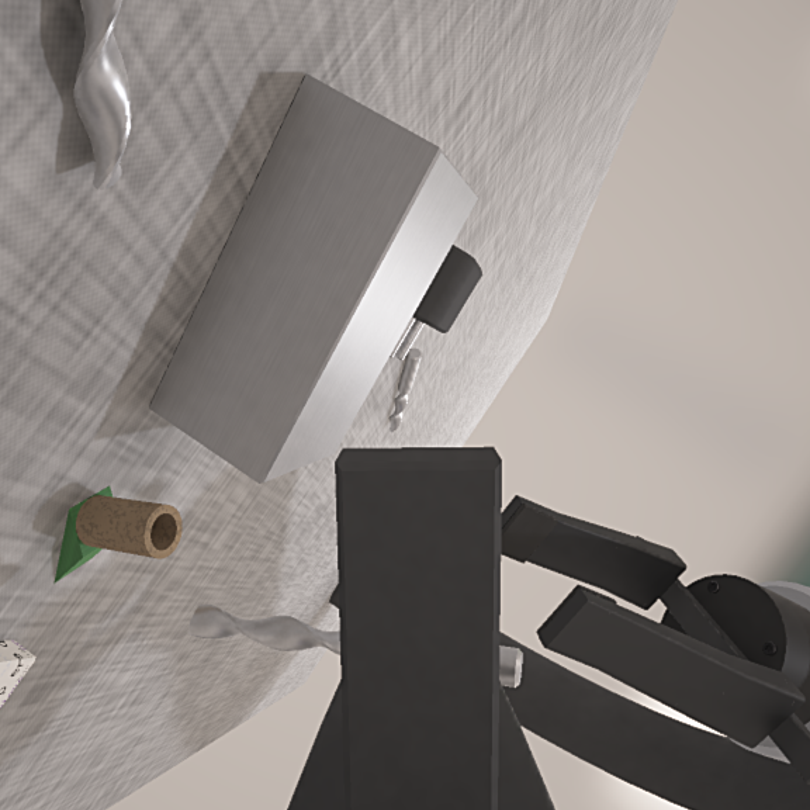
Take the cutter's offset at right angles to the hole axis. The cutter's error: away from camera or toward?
Away from the camera.
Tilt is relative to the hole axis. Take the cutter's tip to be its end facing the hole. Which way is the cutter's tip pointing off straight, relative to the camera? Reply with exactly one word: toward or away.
toward
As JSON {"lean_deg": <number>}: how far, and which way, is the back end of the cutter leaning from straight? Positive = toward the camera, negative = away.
{"lean_deg": -8.5}
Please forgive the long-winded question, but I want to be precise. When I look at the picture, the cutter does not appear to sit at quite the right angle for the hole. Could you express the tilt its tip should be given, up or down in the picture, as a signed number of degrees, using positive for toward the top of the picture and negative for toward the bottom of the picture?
+2.9°
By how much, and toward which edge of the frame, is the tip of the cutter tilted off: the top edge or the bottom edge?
2.9° toward the bottom edge
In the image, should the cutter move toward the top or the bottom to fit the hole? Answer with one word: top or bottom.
top
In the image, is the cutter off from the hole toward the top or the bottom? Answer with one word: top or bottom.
bottom
